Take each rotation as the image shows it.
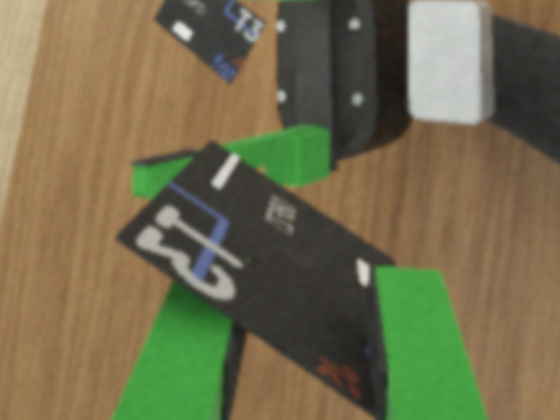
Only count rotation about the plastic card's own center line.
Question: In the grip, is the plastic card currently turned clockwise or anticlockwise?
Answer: Clockwise
